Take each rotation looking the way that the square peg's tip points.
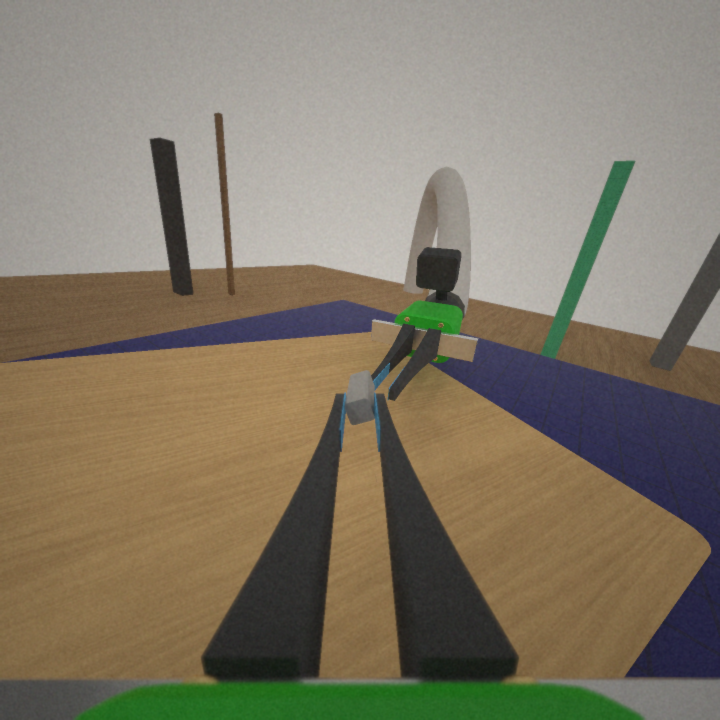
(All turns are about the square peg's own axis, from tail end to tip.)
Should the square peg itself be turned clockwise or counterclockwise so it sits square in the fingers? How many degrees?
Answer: 19° clockwise
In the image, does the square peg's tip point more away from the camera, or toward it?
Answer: away
